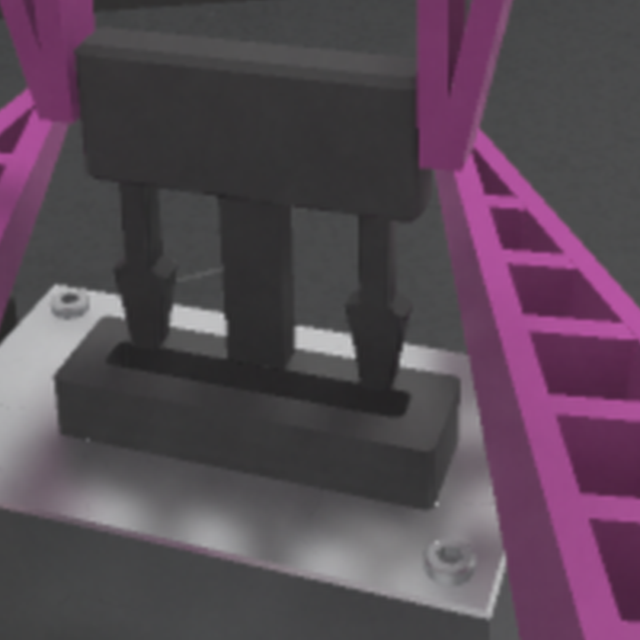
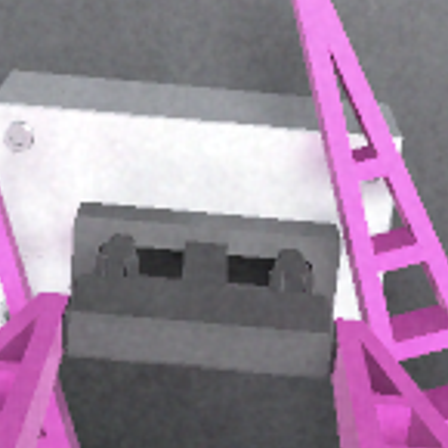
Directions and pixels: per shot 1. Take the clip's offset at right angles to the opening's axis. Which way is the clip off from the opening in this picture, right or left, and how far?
Right, 1.0 mm

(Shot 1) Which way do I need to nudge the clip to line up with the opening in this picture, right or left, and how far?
Left, 1.0 mm

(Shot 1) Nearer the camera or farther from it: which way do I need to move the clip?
Nearer the camera.

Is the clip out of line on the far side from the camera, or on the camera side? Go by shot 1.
On the far side from the camera, 2.7 mm.

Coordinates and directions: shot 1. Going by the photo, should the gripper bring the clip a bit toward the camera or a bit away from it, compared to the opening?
A bit toward the camera, 2.7 mm.
